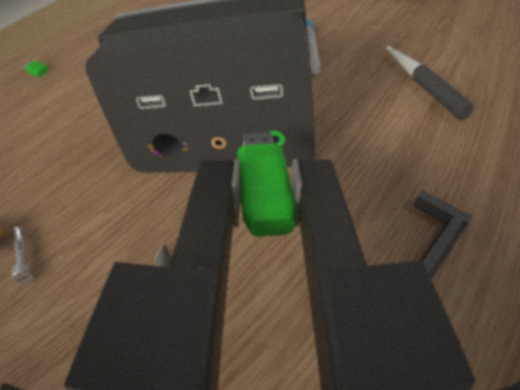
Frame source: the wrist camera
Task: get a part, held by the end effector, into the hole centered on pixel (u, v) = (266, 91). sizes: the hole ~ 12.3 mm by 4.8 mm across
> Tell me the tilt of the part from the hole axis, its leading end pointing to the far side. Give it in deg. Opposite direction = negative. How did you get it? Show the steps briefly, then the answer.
If it were straight, the part would be seen about 41° from end-on
It's seen about 31° from end-on
Its rear end leans 41 - 31 = 10° to the near side, so its leading end points to the far side
Answer: 10
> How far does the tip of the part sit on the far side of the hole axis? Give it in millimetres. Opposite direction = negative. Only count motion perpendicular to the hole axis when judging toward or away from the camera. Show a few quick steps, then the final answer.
Leading end at (257, 137), hole at (266, 91)
Gap along the axis ≈ 18.5 mm
Pushed straight in, it lands at (260, 111)
Its miss has a component of 19.7 px to the far side
Scale that way ≈ 1.82 px/mm
Offset = 19.7 / 1.82 = 10.8 mm
Answer: 10.8
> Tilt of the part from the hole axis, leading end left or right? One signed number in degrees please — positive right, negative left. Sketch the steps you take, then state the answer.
Leading end at (257, 137)
50 mm back along its center line: (271, 221)
If it were straight, that would be at (247, 238)
The difference has a component of 22.0 px right
At about 3.23 px/mm, that's 22.0 / 3.23 = 6.8 mm
Its rear end leans asin(6.8 / 50) = 8° that way, so its leading end points left
Answer: -8
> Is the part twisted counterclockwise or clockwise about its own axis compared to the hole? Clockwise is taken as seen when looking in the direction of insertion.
Clockwise
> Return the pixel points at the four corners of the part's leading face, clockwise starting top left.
(242, 133), (271, 132), (271, 141), (243, 142)
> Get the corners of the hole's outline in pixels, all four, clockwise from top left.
(252, 88), (279, 86), (281, 95), (253, 97)
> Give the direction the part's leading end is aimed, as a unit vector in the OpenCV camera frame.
[-0.09, -0.43, 0.90]
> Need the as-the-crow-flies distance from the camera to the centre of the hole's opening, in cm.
15.9 cm
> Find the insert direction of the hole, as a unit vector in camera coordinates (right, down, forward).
[0.06, -0.58, 0.81]
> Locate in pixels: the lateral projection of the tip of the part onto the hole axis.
(264, 117)
